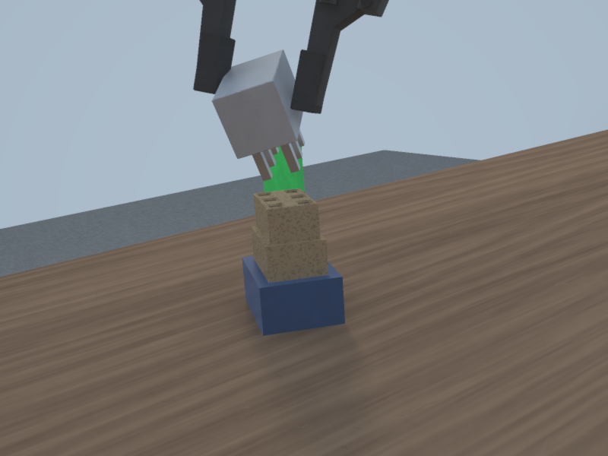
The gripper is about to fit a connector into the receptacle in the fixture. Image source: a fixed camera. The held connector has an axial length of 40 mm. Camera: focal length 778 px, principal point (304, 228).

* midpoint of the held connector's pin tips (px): (284, 161)
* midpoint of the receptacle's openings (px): (284, 197)
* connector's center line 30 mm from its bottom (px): (258, 96)
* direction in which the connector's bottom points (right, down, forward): [0.34, 0.82, 0.45]
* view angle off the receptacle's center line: 78°
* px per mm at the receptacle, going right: 2.4
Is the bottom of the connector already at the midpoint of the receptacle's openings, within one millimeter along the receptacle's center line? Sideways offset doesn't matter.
no
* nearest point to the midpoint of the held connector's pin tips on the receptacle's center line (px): (281, 161)
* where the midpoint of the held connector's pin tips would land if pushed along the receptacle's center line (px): (287, 197)
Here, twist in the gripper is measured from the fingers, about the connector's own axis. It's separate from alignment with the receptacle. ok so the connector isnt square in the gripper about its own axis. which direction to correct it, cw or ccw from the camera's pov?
cw
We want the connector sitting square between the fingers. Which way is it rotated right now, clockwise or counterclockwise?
Right now it's rotated counterclockwise, by 14°.
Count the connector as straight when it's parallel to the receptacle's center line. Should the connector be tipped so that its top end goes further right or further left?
right
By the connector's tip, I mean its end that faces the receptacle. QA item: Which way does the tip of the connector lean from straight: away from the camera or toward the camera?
The tip leans 14° away from the camera.
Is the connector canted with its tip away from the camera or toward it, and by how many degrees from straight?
Tip away from the camera, 14°
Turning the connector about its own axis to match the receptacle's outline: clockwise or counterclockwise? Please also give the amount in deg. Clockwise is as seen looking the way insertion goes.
counterclockwise, 21°
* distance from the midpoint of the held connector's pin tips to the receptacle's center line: 1.8 mm
